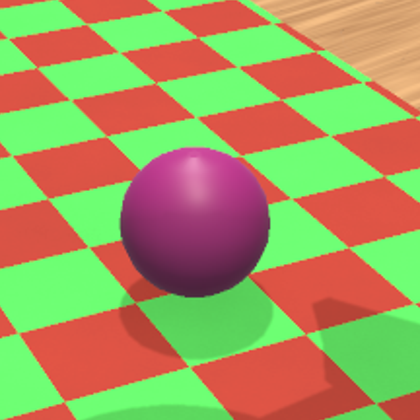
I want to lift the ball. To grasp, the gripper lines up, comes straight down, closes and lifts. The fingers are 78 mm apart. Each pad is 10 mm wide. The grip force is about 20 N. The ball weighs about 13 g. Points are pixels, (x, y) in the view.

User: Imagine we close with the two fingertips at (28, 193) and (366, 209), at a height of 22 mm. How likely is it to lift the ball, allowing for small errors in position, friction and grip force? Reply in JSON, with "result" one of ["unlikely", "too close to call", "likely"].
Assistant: {"result": "too close to call"}
